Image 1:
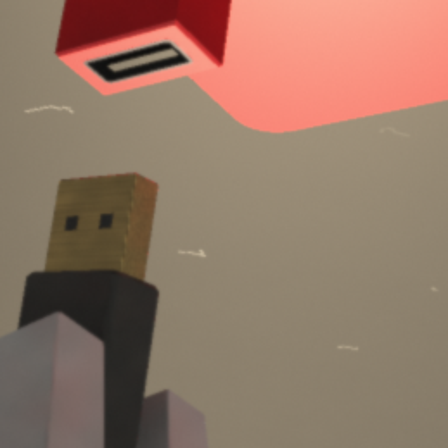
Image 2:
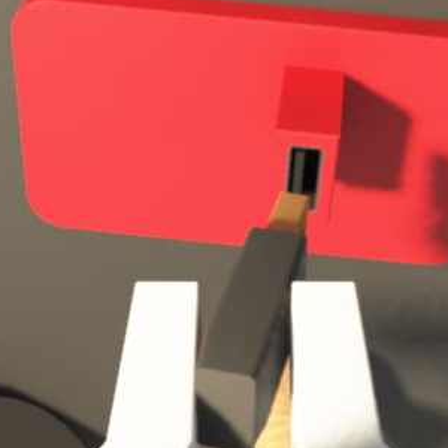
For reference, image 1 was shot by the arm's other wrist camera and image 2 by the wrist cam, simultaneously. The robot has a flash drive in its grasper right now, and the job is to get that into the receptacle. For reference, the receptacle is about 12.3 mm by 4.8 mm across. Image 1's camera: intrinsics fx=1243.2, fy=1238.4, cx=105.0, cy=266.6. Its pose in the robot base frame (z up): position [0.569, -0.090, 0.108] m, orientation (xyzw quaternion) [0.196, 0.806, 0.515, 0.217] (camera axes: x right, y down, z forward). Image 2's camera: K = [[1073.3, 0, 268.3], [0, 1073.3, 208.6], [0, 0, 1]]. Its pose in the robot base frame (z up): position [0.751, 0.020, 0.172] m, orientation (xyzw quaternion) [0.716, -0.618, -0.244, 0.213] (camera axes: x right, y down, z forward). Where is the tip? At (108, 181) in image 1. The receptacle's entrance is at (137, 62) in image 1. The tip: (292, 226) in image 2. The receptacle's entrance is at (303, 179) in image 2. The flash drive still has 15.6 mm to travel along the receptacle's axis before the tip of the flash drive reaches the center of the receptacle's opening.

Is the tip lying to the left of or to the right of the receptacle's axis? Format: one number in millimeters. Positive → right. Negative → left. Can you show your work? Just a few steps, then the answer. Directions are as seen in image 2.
Tip at (292, 226), receptacle at (303, 179)
Gap along the axis ≈ 15.6 mm
Pushed straight in, it lands at (299, 168)
Its miss has a component of 4.8 px left
Scale that way ≈ 6.07 px/mm
Offset = 4.8 / 6.07 = 0.8 mm
Final answer: -0.8
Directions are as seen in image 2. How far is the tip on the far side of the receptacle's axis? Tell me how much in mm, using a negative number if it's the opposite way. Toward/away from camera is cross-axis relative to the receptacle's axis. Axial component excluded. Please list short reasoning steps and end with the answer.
Image 2: tip at (292, 226), receptacle at (303, 179)
Image 1: tip at (108, 181), receptacle at (137, 62)
Let g be the gap along the axis, d the offset away from image 2's camera, and s the offset to the right in image 2
s ≈ -0.8 mm
In image 2 it looks 7.4 mm out along the axis: 0.59 g + 0.81 d = 7.4
In image 1 it looks 14.3 mm out along the axis: 0.85 g - 0.33 d - 0.4 s = 14.3
Solving: g = 15.6 mm, d = -2.2 mm
Final answer: -2.2
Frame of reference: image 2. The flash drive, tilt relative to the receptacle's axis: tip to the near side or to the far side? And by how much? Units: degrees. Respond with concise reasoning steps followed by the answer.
Tip at (292, 226)
30 mm back along its center line: (248, 346)
If it were straight, that would be at (277, 369)
The difference has a component of 16.7 px to the near side
At about 5.43 px/mm, that's 16.7 / 5.43 = 3.1 mm
Its back end leans asin(3.1 / 30) = 6° that way, so its tip points to the far side
Final answer: Far side, 6 degrees
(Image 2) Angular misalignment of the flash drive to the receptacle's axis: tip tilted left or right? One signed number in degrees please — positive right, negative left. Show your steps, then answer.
Tip at (292, 226)
30 mm back along its center line: (248, 346)
If it were straight, that would be at (277, 369)
The difference has a component of 31.0 px left
At about 7.69 px/mm, that's 31.0 / 7.69 = 4.0 mm
Its back end leans asin(4.0 / 30) = 8° that way, so its tip points right
Final answer: 8
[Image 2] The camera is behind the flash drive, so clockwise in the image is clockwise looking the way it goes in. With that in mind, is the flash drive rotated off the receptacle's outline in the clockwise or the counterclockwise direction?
It's rotated off in the counterclockwise direction.
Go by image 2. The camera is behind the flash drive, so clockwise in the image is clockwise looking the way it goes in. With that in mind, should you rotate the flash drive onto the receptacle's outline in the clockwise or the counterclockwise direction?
Rotate it in the clockwise direction.
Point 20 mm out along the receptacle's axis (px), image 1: (113, 209)
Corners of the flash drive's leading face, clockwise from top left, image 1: (58, 179), (136, 171), (159, 183), (82, 190)
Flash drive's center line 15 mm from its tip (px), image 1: (88, 304)
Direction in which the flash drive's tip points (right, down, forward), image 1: [0.15, -0.97, 0.21]
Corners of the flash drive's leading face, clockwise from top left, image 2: (280, 190), (310, 195), (304, 261), (276, 257)
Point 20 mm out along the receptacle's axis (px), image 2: (295, 256)
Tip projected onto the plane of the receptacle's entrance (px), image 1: (126, 69)
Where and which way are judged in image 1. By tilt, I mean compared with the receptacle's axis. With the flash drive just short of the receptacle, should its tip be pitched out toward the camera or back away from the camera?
Back away from the camera
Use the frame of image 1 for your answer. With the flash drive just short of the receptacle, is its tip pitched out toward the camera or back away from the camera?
Out toward the camera
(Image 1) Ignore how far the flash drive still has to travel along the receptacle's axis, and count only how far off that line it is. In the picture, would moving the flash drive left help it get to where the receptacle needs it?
No
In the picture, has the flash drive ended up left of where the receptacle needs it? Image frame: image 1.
Yes
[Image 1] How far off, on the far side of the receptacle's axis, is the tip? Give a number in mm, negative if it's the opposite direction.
2.0
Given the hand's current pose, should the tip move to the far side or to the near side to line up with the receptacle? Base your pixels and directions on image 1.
Near side
